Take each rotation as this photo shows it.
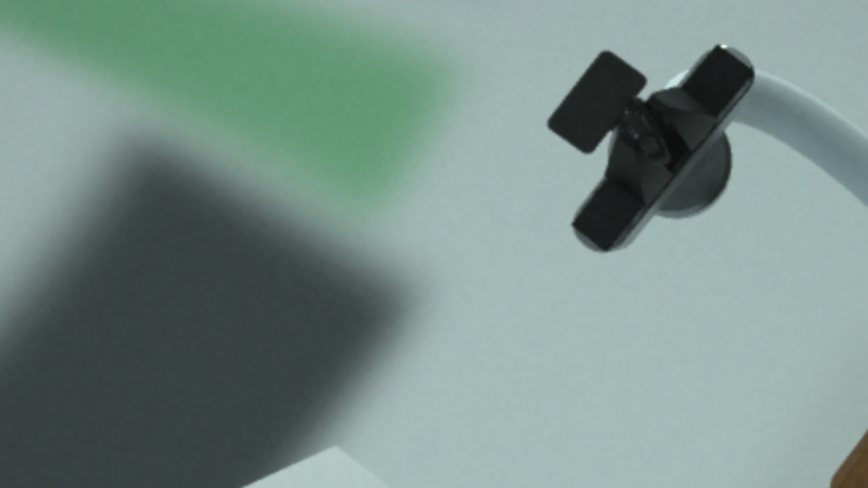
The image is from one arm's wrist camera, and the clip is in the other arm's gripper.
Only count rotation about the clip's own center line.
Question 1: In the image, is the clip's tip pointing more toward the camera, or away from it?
toward
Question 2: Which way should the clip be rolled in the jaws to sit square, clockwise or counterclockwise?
counterclockwise
